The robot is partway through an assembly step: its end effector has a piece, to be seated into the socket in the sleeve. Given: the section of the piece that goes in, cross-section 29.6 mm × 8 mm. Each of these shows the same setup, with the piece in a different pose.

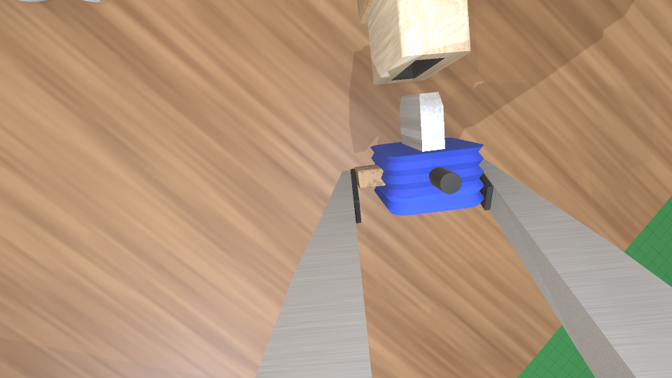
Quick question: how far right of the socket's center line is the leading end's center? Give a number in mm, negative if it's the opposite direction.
0.5

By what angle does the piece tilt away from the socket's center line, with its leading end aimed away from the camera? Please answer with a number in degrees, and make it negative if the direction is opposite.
-7

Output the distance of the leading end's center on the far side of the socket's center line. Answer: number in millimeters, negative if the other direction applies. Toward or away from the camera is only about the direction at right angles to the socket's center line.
-2.0

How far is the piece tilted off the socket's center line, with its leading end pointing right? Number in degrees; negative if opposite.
2

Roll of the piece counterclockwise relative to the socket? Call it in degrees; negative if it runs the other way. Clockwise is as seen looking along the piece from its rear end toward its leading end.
3

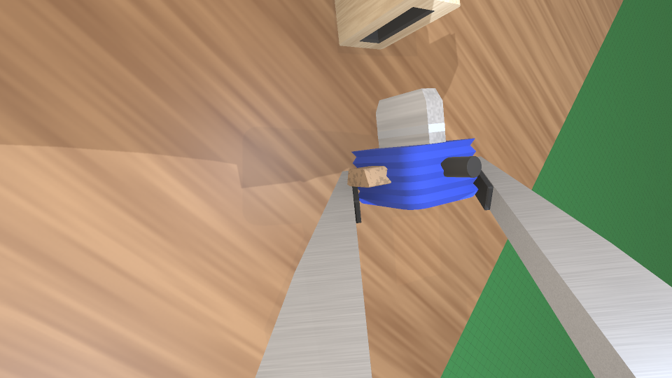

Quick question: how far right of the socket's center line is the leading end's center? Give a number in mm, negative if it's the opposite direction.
1.9

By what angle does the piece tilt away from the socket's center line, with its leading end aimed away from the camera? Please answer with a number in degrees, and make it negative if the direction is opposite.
-3

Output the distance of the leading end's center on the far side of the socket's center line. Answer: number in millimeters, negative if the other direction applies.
1.3

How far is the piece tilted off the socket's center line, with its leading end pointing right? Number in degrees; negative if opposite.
0

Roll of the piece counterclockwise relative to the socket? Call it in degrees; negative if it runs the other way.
1

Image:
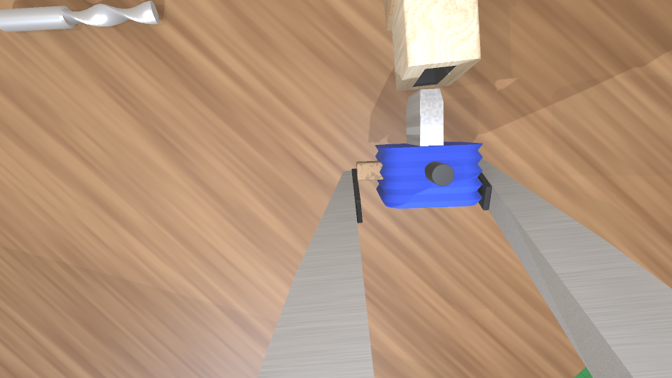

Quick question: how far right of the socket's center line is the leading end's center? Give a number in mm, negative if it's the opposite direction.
-3.7

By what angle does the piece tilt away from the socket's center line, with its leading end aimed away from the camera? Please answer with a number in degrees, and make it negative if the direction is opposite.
-3

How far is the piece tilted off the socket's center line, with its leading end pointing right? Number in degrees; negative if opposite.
4

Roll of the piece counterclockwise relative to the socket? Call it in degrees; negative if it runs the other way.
-2

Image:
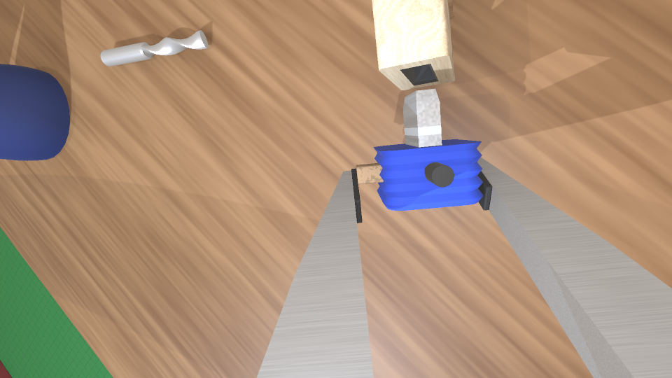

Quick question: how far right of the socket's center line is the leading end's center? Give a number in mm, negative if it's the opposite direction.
-1.5

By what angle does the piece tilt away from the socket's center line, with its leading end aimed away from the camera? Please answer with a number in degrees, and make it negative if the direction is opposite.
-5

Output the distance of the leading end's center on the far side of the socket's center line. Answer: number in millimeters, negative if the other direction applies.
-1.7

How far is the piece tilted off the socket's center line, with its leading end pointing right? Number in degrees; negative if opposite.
2

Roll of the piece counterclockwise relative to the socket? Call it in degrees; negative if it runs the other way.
-19

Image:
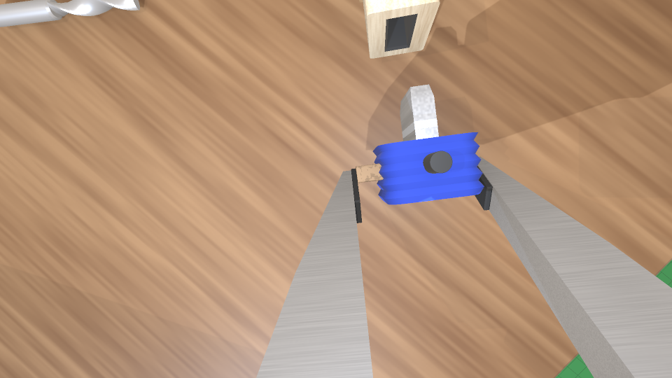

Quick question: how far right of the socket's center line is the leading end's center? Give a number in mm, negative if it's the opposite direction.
2.8

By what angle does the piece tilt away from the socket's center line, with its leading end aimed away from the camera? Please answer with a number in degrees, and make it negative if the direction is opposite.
0

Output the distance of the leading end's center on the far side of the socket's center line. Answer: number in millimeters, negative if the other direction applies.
6.2

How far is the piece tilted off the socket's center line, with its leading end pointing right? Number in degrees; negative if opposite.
0

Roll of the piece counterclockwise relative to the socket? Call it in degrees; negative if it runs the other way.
-4

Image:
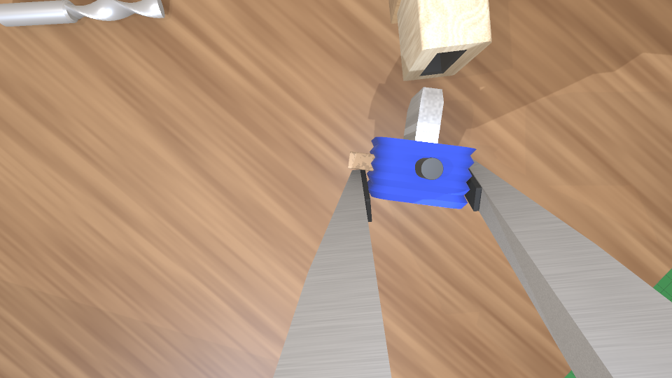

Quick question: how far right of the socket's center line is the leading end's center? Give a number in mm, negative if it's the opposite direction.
-6.7

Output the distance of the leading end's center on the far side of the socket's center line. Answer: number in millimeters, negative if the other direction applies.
-3.8

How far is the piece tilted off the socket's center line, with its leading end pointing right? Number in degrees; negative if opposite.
13

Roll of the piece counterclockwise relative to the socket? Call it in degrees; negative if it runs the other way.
0

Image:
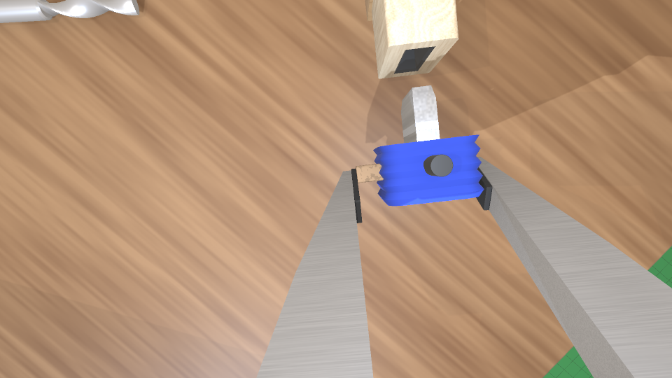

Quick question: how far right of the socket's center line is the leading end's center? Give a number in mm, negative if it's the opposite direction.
0.1

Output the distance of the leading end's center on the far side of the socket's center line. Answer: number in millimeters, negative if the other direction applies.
0.2

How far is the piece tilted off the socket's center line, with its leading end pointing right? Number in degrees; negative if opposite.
0

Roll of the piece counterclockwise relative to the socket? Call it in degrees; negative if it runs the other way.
0

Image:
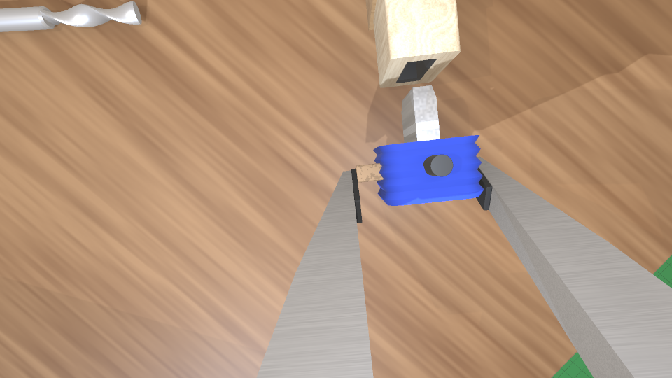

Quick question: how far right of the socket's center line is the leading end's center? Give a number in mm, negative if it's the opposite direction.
0.0

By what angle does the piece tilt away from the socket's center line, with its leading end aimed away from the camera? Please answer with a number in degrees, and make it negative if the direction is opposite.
0

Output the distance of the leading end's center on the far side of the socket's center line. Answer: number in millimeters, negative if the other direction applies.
0.0

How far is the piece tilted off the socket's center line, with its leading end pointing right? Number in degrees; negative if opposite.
0

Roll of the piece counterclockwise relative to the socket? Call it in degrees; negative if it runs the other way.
0
